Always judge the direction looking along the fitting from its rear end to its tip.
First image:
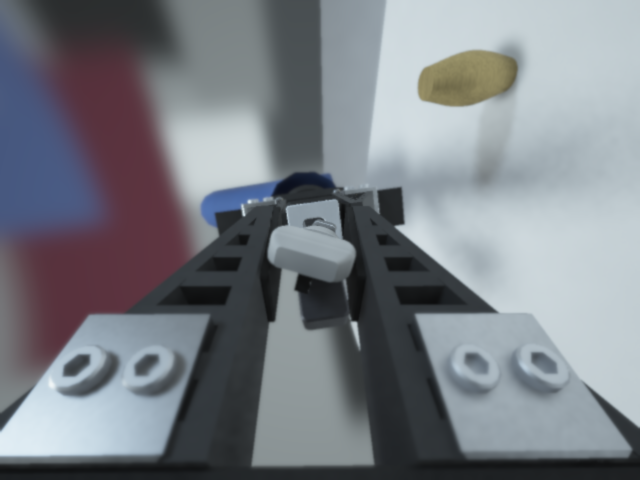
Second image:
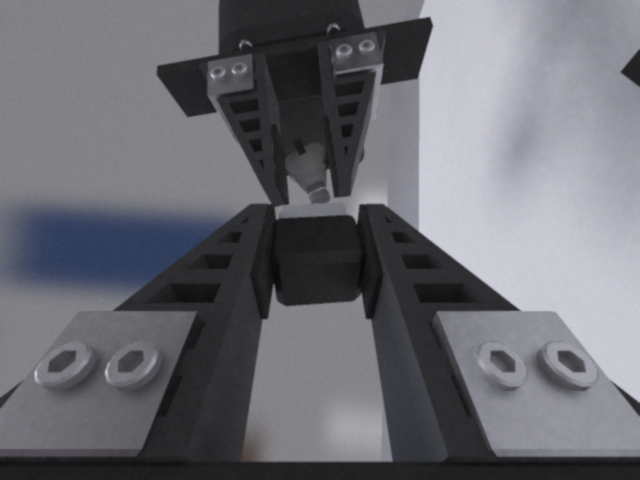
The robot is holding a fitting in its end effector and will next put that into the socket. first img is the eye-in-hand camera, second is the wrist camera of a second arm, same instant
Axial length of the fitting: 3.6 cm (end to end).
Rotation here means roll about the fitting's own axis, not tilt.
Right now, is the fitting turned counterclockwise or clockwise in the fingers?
Clockwise
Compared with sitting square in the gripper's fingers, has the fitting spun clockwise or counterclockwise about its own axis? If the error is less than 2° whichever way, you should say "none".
Clockwise
